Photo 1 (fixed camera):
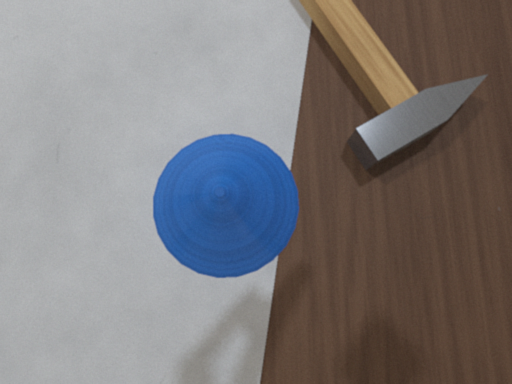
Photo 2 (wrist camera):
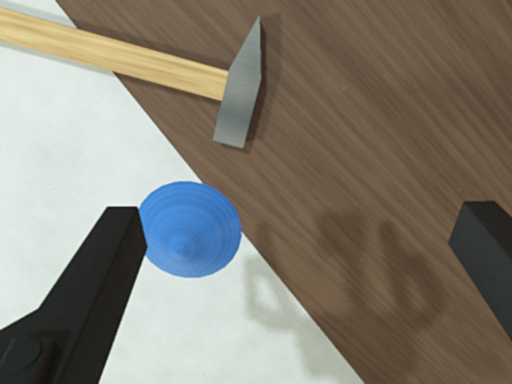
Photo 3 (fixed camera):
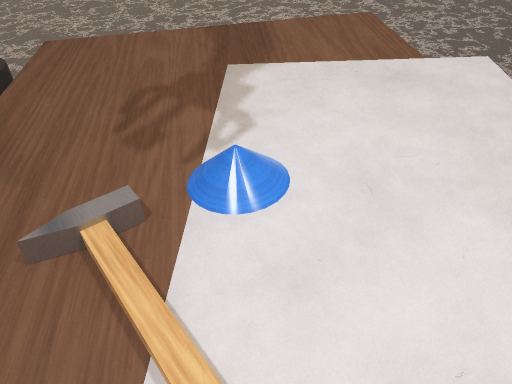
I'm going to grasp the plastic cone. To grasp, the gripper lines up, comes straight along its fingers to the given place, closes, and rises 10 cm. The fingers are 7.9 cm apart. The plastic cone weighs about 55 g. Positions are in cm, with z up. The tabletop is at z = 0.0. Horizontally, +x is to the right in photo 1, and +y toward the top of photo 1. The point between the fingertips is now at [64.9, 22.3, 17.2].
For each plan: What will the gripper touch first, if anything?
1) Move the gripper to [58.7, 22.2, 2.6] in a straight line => Nothing
